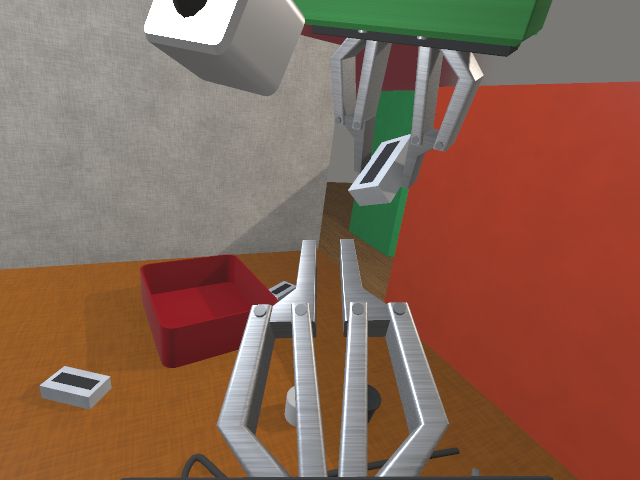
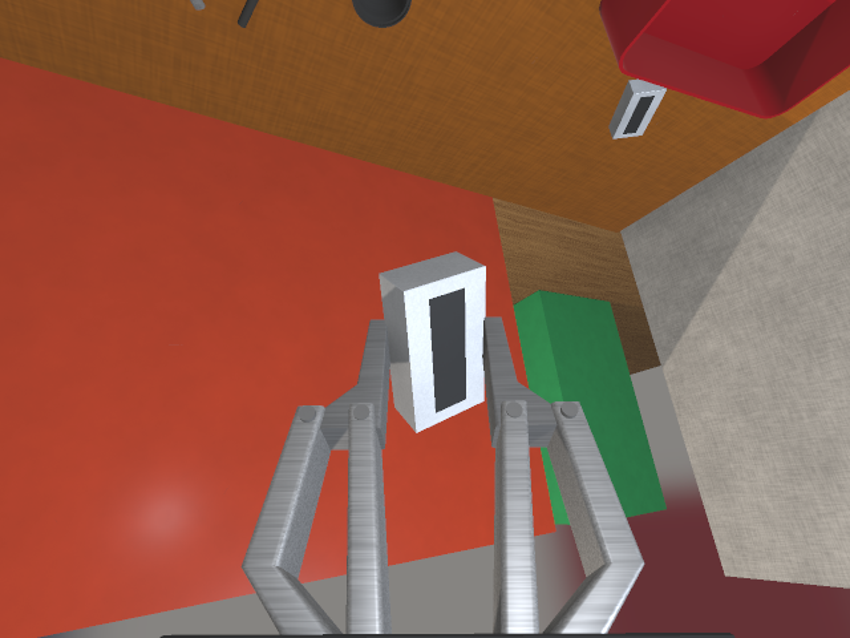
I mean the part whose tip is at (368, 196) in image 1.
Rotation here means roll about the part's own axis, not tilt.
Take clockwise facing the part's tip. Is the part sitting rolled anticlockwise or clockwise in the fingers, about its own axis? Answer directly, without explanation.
Anticlockwise
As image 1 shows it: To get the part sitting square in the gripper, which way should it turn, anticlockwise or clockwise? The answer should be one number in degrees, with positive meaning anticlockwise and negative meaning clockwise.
-32
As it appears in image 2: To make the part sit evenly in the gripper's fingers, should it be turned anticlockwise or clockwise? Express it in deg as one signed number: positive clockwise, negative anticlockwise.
32
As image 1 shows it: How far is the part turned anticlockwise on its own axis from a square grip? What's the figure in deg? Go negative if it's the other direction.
32
